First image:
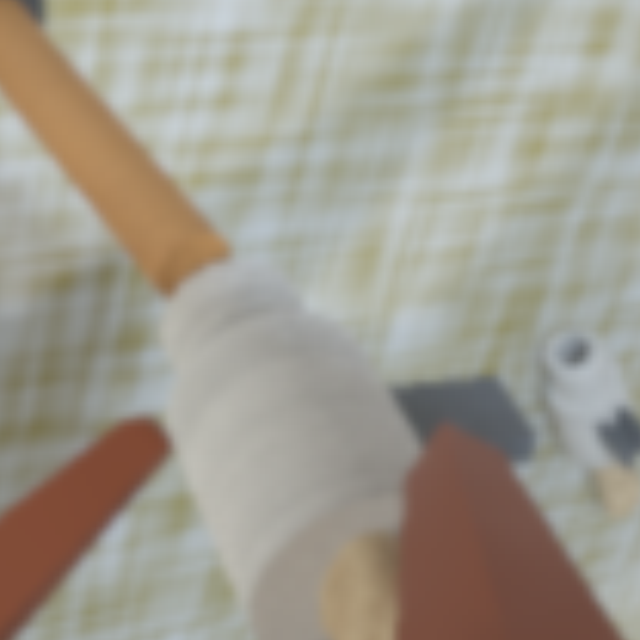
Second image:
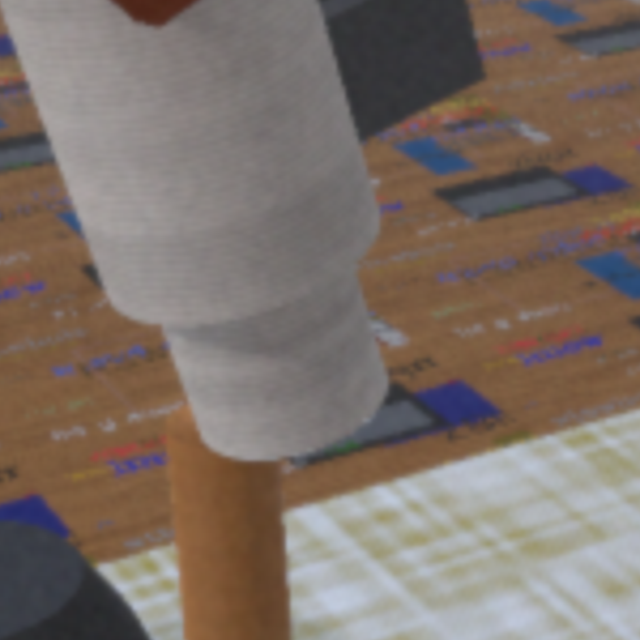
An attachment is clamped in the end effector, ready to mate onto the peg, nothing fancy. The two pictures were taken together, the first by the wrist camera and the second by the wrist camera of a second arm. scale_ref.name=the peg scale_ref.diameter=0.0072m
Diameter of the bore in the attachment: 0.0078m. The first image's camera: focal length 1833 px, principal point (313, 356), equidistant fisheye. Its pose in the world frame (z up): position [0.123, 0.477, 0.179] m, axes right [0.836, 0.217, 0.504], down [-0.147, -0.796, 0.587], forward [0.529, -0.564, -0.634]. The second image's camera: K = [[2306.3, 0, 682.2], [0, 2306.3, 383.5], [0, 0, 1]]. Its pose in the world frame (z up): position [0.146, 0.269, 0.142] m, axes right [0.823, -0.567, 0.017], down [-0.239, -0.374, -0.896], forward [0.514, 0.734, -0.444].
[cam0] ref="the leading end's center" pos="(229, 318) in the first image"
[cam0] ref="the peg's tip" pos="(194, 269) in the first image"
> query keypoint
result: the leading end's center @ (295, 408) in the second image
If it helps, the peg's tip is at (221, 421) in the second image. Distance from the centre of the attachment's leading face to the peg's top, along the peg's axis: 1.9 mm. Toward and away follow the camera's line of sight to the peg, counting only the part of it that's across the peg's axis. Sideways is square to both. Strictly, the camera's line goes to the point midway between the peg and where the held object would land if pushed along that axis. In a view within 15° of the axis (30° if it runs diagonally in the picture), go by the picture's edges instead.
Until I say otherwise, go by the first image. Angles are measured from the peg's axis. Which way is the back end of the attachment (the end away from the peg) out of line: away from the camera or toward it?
Toward it

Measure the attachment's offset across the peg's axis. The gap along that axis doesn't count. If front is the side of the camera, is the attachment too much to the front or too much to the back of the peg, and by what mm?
Too much to the back, 5 mm.

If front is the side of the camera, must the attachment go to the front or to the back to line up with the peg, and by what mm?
To the front, 5 mm.
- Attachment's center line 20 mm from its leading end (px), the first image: (302, 464)
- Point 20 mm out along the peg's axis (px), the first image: (315, 414)
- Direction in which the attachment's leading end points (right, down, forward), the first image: [-0.31, -0.58, 0.75]
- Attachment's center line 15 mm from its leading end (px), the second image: (227, 201)
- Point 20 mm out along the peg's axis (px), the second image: (197, 129)
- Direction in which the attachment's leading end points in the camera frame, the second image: [0.18, 0.83, 0.52]
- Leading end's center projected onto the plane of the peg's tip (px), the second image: (297, 434)
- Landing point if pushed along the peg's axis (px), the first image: (219, 305)

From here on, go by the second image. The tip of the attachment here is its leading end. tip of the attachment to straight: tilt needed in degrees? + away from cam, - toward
-3°
